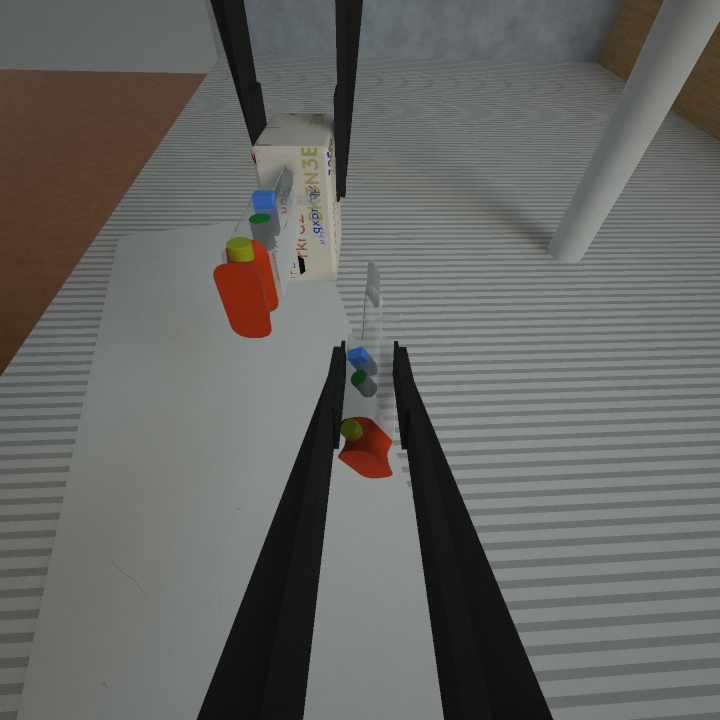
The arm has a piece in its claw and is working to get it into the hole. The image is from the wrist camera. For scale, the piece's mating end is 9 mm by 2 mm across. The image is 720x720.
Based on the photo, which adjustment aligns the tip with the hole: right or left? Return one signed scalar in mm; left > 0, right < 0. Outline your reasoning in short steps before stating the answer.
Tip at (374, 268), hole at (301, 265)
Gap along the axis ≈ 1.3 mm
Pushed straight in, it lands at (374, 266)
Its miss has a component of 72.8 px right
Scale that way ≈ 2.39 px/mm
Offset = 72.8 / 2.39 = 30.5 mm
So: +30.5
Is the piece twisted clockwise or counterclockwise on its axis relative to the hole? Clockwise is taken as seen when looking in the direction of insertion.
counterclockwise
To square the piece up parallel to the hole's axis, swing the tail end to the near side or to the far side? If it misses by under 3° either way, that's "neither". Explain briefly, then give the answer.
If it were straight, the piece would be seen about 34° from end-on
It's seen about 39° from end-on
Its tail end leans 39 - 34 = 5° to the far side, so its tip points to the near side
So: near side
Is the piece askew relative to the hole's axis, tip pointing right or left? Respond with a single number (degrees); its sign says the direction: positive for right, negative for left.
+1
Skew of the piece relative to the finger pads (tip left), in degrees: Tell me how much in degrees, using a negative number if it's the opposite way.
-2
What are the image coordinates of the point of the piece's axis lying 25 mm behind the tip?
(373, 311)
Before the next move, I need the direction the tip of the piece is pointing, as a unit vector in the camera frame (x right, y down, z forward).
[0.05, -0.79, 0.61]
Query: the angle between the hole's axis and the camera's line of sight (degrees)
34
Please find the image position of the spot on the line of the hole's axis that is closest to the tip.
(301, 267)
